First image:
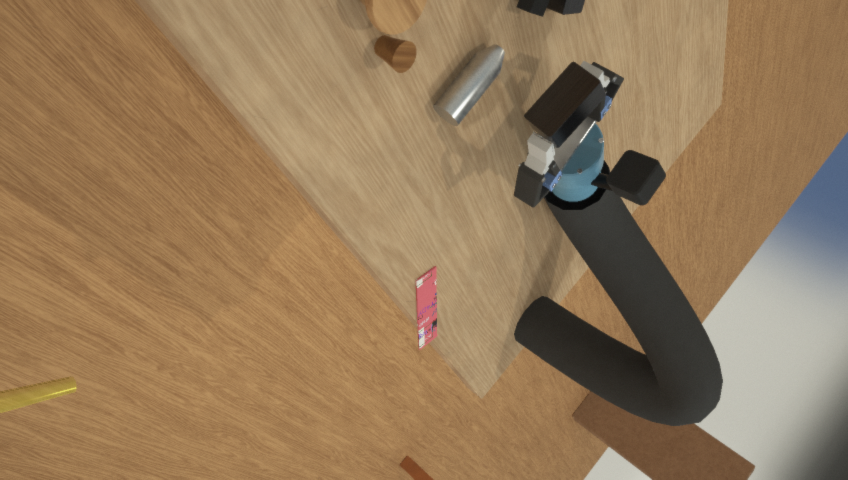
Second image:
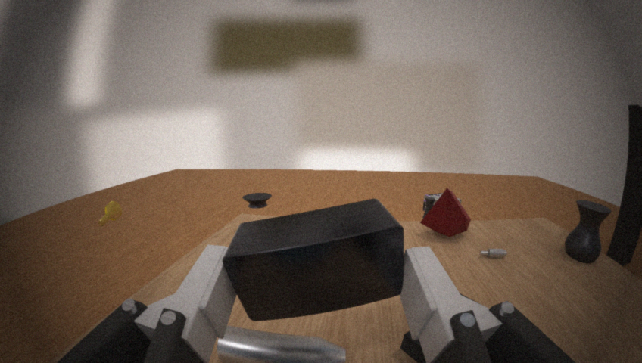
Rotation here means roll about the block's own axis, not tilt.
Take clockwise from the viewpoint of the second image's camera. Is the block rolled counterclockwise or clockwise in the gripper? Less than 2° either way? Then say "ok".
Counterclockwise

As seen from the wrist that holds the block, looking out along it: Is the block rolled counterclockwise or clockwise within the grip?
Counterclockwise

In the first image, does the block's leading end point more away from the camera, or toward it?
Toward
